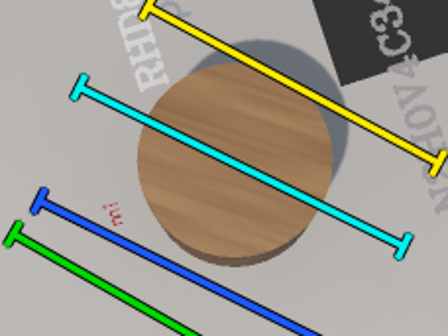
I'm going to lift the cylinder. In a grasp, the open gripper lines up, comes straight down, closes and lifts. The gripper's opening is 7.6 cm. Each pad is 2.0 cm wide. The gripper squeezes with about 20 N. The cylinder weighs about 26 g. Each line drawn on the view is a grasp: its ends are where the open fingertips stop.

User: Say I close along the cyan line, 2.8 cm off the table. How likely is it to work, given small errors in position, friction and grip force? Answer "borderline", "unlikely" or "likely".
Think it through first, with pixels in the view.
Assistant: Open fingertips: (79, 87) and (403, 246)
Way in: clear.
The fingers overlap it by 0.6 cm from their tips.
Width at the pads: 3.9 cm
Once gripped, the pads press on it head-on.
Weight: about 26 g
Center of mass: (234, 171), 0.0 cm horizontally from the middle of where it's gripped
The pads can hold that.
Answer: likely
